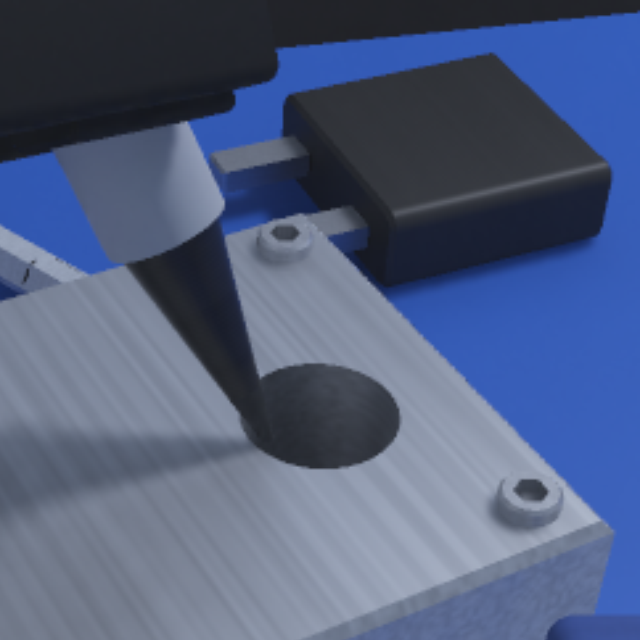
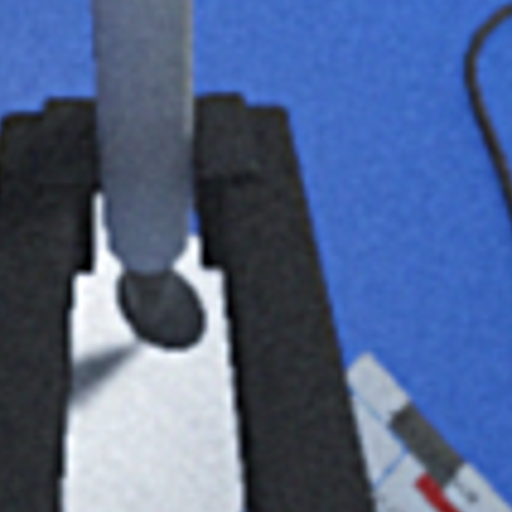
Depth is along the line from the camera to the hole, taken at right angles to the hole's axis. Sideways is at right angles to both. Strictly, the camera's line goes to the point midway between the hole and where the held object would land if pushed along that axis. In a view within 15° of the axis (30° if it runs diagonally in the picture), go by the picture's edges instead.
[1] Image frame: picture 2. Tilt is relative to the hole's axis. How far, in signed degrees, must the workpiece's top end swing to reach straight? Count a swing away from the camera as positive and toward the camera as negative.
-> +18°

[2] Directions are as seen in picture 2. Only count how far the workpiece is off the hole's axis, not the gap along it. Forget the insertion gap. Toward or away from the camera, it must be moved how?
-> Away from the camera

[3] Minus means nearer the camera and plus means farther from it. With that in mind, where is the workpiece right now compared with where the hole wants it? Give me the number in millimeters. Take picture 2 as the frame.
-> -6.1 mm

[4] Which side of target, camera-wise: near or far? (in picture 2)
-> Near.

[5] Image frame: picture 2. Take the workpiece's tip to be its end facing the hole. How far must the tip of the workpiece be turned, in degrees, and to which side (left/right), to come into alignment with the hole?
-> 23 degrees, left

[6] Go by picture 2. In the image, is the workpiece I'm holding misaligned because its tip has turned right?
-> Yes

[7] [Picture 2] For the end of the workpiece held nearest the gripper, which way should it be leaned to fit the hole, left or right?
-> right
